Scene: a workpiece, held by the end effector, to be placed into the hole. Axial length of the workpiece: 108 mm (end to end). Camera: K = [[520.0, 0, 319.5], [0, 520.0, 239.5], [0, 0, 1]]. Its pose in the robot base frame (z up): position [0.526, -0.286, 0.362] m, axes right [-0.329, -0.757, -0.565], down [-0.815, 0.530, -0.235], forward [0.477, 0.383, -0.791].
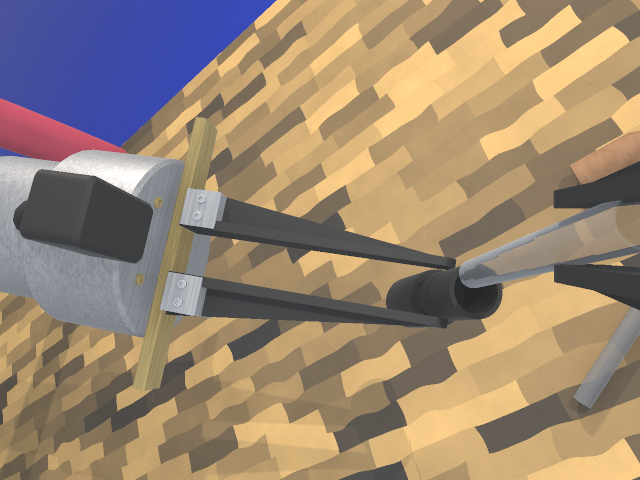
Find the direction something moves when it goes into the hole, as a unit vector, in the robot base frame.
[0.38, 0.59, -0.72]
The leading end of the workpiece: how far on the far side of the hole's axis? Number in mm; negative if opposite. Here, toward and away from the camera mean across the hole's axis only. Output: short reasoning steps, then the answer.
Tip at (473, 274), hole at (476, 291)
Gap along the axis ≈ 1.1 mm
Pushed straight in, it lands at (471, 274)
Its miss has a component of 0.3 px closer to the camera
Scale that way ≈ 2.44 px/mm
Offset = 0.3 / 2.44 = 0.1 mm
=> -0.1
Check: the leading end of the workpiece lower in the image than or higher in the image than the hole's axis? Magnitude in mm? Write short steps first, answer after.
Tip at (473, 274), hole at (476, 291)
Gap along the axis ≈ 1.1 mm
Pushed straight in, it lands at (471, 274)
Its miss has a component of 17.2 px up in the image
Scale that way ≈ 2.66 px/mm
Offset = 17.2 / 2.66 = 6.5 mm
=> Higher, 6.5 mm
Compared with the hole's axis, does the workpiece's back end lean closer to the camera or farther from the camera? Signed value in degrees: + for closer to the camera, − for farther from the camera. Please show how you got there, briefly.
Tip at (473, 274)
50 mm back along its center line: (521, 258)
If it were straight, that would be at (551, 254)
The difference has a component of 29.1 px closer to the camera
At about 3.17 px/mm, that's 29.1 / 3.17 = 9.2 mm
Its back end leans asin(9.2 / 50) = 11° that way, so its tip points farther from the camera
=> 11
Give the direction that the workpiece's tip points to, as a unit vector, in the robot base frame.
[0.34, 0.44, -0.83]
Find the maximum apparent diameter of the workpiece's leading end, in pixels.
29 px
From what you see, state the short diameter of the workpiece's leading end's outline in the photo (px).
28 px
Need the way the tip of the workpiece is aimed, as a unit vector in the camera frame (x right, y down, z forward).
[0.02, 0.15, 0.99]
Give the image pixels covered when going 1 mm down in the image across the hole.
2.7
